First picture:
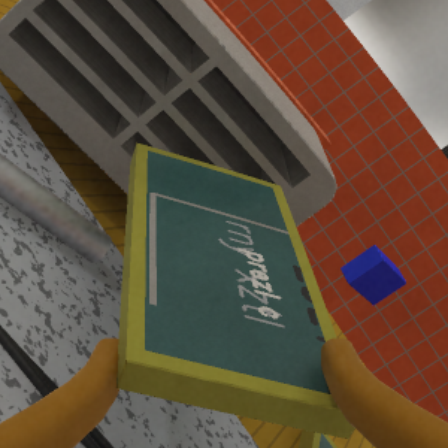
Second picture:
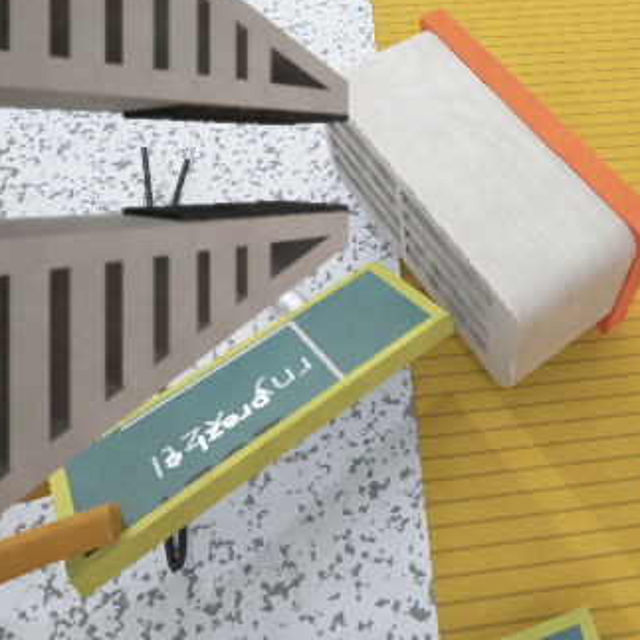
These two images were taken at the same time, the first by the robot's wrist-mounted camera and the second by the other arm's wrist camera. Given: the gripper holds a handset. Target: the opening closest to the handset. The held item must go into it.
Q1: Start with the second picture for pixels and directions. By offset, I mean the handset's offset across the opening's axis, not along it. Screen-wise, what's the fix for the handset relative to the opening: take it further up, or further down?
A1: Take it further down on the screen.

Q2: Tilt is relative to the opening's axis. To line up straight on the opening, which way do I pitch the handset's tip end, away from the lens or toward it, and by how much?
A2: Toward the lens, 3°

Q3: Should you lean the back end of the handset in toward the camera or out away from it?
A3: away

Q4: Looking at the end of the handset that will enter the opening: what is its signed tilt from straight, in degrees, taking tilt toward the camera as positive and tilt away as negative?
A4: -3°

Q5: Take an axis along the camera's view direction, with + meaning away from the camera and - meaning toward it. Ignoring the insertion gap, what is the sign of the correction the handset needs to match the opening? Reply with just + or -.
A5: +
